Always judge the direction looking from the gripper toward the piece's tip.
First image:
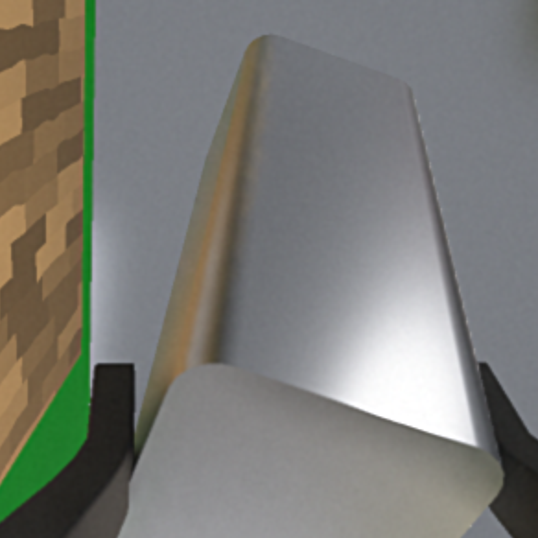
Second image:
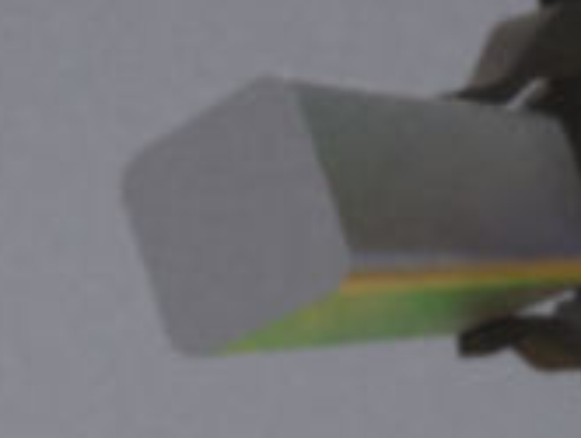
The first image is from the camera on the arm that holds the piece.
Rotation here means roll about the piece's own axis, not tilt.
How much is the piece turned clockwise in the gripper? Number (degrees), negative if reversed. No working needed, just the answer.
16
